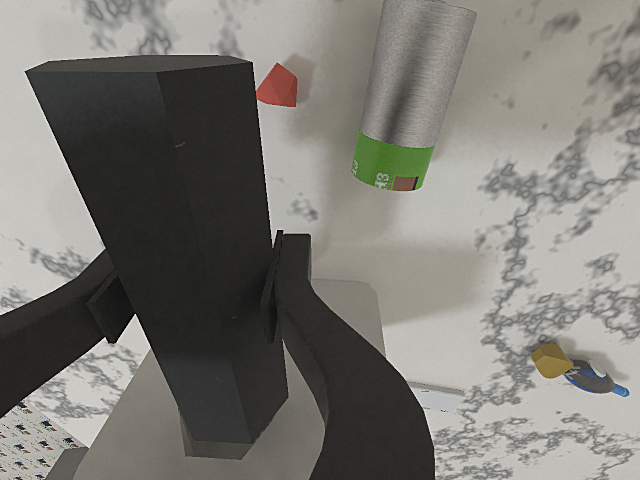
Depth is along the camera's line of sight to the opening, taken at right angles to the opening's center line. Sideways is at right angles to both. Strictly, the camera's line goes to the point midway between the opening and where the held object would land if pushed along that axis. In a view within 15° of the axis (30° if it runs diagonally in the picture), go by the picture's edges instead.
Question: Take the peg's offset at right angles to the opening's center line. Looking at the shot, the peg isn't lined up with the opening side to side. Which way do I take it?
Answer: Left
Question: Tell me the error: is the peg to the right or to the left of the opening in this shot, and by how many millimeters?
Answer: To the right, 3.5 millimeters
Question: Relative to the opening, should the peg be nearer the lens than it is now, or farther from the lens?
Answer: Farther
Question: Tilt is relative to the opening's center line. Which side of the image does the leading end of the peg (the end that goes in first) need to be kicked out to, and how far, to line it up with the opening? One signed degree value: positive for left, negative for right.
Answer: 3°
